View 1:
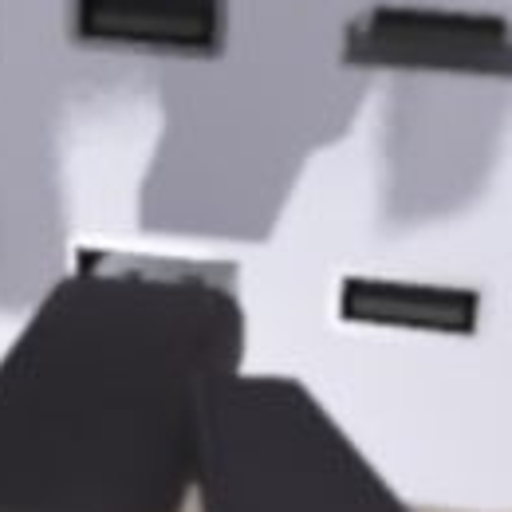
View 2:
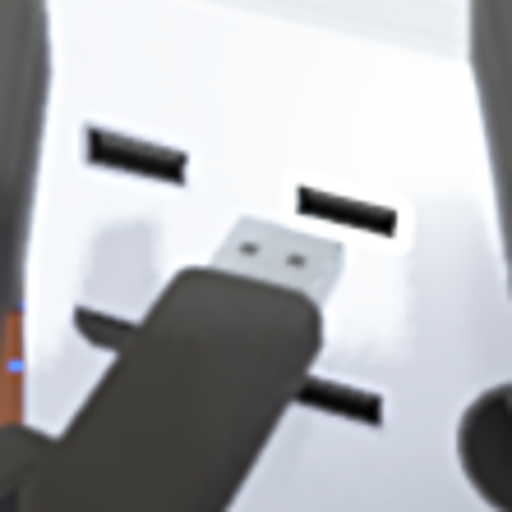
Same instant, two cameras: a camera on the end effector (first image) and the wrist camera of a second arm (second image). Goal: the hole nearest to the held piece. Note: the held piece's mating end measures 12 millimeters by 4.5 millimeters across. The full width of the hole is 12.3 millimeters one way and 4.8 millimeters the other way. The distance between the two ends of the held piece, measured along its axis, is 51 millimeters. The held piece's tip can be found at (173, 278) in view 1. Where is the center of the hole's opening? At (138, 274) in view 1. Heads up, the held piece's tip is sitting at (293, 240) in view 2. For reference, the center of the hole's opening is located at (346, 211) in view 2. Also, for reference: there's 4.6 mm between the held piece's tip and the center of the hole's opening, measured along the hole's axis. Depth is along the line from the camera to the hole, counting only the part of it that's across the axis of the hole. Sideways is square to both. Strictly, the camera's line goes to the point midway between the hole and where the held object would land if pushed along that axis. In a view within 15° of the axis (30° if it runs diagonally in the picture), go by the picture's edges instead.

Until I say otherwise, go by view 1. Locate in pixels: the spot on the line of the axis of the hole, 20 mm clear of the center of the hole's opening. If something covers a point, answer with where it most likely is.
(87, 375)

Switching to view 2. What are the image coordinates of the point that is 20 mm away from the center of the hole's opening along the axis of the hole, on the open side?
(277, 309)

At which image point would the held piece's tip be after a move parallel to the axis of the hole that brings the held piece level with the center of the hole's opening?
(308, 219)

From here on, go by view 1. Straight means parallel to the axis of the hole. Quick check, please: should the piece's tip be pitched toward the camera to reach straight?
Yes

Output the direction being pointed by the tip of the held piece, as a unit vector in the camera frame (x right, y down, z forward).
[0.26, -0.35, 0.90]

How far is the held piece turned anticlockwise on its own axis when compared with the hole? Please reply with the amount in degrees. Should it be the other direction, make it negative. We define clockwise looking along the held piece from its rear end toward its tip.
1

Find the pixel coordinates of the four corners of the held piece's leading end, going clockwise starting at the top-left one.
(108, 248), (241, 260), (239, 308), (107, 295)

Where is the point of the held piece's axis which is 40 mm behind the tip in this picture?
(64, 472)

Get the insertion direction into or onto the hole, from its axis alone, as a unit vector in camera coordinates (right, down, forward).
[0.26, -0.44, 0.86]

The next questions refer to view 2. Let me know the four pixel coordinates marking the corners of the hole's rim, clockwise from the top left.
(293, 178), (402, 206), (398, 244), (291, 216)

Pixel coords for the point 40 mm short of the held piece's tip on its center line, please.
(131, 491)

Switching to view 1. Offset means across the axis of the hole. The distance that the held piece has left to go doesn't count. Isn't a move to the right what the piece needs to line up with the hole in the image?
No

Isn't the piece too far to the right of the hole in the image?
Yes

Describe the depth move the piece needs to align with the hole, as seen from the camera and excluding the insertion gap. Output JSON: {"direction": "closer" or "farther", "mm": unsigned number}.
{"direction": "farther", "mm": 3.6}

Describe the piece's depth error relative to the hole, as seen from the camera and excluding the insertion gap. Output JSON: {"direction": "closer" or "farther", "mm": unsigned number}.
{"direction": "closer", "mm": 3.6}

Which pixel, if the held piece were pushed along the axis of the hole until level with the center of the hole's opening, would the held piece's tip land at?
(183, 257)
